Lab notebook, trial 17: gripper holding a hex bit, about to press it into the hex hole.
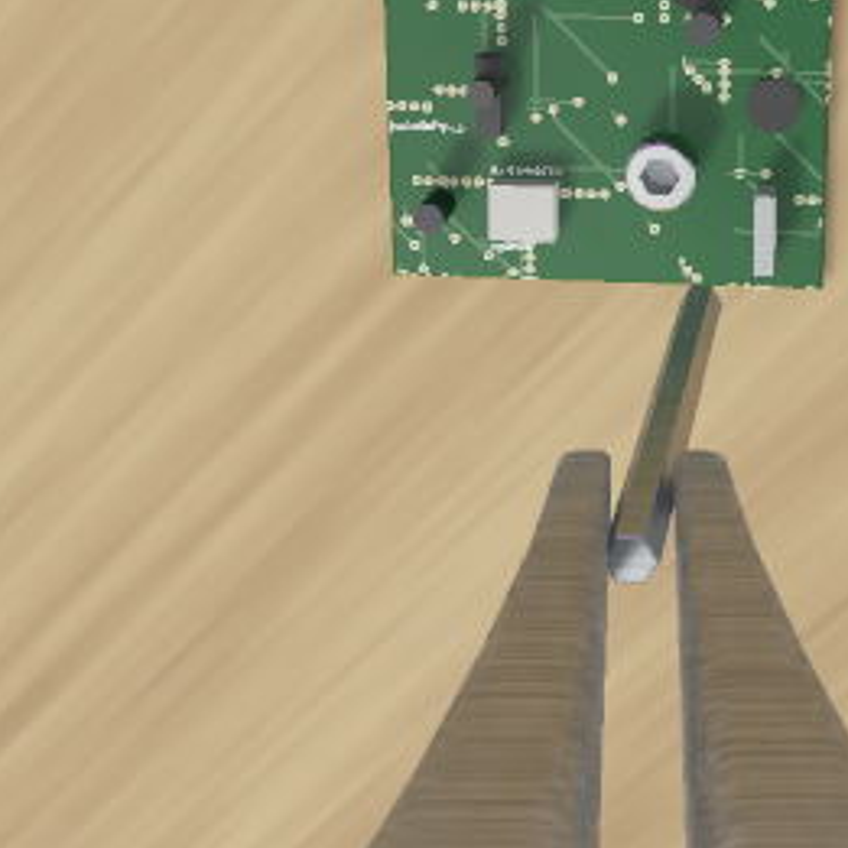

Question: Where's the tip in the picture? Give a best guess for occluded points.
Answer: (701, 302)

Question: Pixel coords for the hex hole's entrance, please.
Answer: (659, 177)

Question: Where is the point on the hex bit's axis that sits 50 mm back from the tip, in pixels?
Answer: (650, 486)

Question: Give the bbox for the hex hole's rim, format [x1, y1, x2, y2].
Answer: [639, 159, 679, 195]

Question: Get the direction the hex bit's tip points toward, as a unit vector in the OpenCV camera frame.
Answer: [0.11, -0.25, 0.96]

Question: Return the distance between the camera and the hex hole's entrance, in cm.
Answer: 22.0 cm

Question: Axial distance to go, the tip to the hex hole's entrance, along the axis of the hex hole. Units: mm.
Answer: Unclear when looking along the axis: about 9 to 32 mm. A look from the side would settle it.

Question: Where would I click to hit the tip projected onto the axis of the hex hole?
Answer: (633, 237)

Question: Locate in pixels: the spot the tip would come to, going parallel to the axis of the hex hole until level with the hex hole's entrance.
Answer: (719, 234)

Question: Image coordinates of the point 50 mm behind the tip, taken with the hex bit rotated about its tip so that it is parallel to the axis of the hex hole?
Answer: (650, 492)

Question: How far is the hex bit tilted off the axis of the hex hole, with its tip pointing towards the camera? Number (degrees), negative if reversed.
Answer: -1

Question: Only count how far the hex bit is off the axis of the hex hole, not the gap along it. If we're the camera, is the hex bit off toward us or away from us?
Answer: away from us

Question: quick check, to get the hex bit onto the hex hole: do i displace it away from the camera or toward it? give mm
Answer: toward the camera, 4.2 mm

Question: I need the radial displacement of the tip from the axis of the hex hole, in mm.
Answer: 9.7 mm
